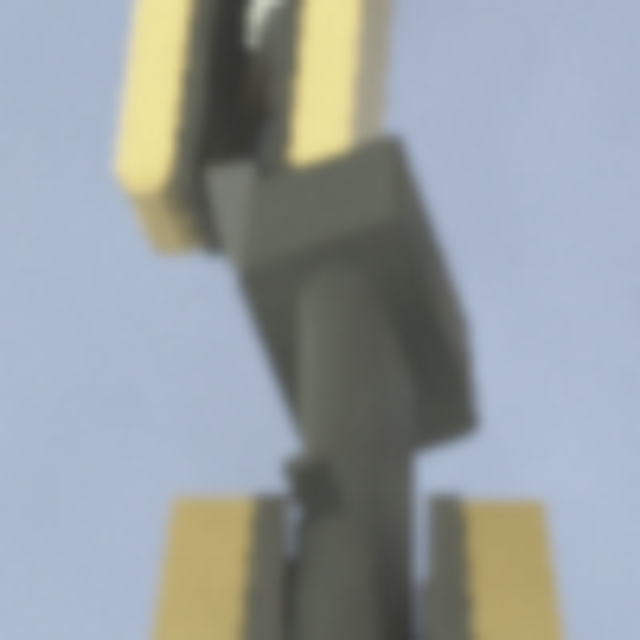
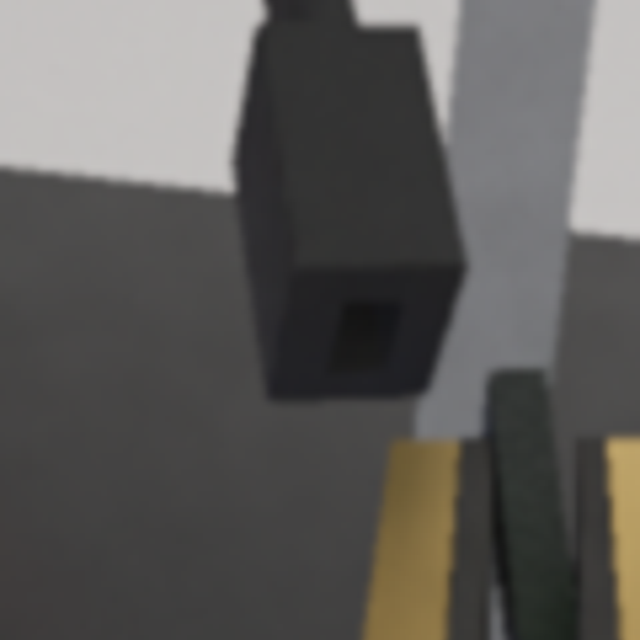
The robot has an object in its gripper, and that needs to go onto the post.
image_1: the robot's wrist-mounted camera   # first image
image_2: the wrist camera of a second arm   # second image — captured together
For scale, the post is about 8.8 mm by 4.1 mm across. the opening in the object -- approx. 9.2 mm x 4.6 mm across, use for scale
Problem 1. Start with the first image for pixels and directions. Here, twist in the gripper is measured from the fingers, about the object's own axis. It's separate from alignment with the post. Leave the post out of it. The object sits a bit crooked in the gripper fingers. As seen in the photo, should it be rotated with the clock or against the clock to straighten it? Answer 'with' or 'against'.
with

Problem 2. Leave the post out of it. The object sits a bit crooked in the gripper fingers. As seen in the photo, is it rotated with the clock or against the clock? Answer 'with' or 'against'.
against

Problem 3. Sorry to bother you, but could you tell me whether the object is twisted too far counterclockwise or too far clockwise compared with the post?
Counterclockwise

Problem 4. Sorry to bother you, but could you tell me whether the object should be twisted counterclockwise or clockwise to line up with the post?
Clockwise

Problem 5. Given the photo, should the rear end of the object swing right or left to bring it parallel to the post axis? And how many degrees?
left, 3°

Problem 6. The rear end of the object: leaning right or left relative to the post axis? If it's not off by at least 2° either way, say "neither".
right

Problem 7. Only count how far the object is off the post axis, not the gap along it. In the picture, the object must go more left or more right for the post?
More left

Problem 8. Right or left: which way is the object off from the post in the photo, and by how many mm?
Right, 10.1 mm

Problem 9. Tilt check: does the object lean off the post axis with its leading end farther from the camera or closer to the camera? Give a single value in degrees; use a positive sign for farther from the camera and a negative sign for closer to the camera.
3

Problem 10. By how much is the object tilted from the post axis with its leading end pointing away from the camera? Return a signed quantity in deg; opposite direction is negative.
3

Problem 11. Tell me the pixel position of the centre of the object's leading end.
(359, 258)

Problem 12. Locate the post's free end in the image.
(240, 216)

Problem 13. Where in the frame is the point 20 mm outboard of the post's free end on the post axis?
(212, 302)

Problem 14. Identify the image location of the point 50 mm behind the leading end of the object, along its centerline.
(358, 497)

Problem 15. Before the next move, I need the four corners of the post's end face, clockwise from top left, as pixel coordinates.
(203, 170), (252, 161), (276, 262), (228, 271)

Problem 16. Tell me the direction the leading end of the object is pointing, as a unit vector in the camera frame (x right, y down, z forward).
[-0.01, -0.42, 0.91]

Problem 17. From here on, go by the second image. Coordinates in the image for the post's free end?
(512, 403)

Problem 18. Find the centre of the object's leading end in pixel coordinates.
(364, 337)

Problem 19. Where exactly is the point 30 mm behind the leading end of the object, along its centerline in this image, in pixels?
(310, 26)

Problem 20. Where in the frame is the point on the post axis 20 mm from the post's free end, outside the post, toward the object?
(486, 183)

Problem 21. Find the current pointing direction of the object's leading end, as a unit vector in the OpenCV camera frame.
[0.18, 0.86, -0.48]

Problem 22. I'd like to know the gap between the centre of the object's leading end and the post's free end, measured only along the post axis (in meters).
0.0081 m

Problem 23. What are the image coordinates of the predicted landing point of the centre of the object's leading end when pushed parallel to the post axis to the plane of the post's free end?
(372, 429)

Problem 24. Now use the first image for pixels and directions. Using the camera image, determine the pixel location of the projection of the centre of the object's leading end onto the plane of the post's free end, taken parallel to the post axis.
(366, 224)

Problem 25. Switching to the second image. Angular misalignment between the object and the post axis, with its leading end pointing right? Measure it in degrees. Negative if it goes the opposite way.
4

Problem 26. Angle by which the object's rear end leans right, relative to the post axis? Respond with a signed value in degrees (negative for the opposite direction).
-4
